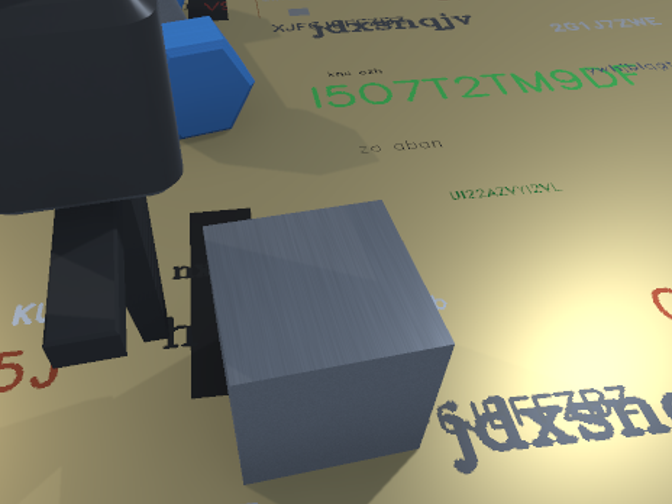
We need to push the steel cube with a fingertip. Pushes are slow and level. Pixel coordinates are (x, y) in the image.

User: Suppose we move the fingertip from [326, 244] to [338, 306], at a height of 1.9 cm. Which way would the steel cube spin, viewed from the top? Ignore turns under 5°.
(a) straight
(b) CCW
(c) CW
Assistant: c
